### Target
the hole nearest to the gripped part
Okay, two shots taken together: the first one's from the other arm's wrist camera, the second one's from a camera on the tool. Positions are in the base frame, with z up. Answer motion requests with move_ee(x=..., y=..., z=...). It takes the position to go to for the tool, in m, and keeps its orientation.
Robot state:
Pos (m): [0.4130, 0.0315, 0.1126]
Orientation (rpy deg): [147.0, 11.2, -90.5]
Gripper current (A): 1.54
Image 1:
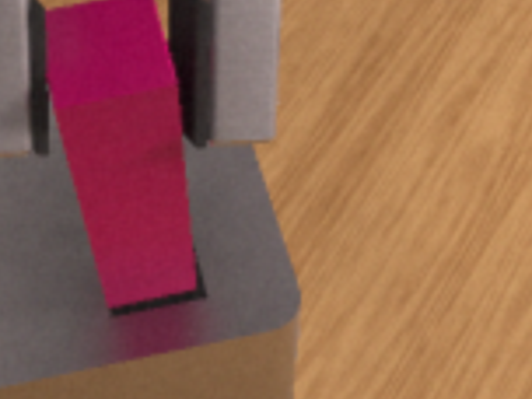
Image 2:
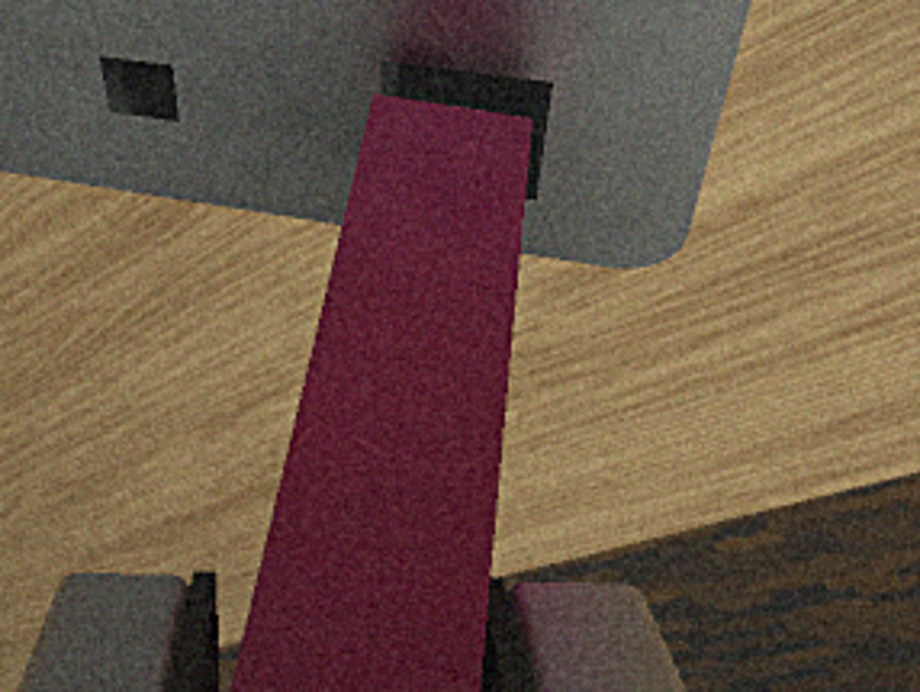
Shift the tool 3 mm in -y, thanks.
move_ee(x=0.4130, y=0.0285, z=0.1126)
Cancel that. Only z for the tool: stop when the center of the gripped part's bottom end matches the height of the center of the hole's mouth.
move_ee(x=0.4130, y=0.0315, z=0.1089)
